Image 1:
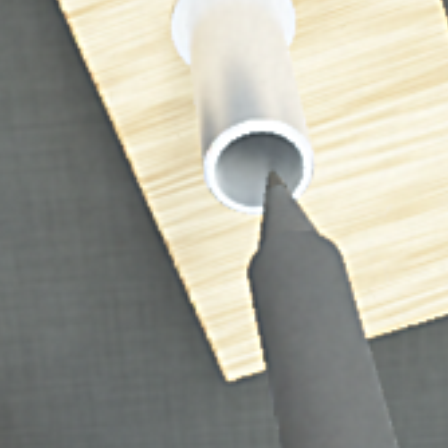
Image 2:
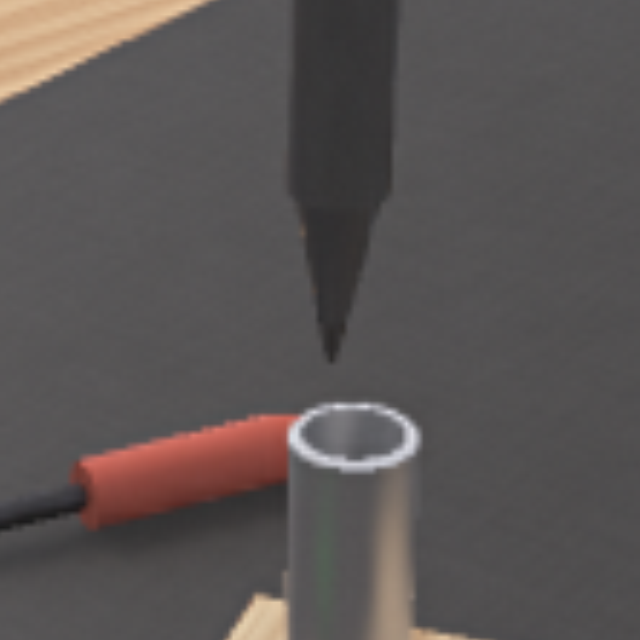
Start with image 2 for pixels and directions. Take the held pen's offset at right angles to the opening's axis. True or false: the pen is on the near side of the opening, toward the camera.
False

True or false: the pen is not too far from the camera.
False

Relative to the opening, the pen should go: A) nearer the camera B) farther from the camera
A

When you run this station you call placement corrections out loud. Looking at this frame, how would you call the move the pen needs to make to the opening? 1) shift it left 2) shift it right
2

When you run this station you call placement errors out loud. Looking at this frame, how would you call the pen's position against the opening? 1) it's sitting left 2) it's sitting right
1

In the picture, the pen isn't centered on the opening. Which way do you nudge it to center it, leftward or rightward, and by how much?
Rightward, 2.5 mm
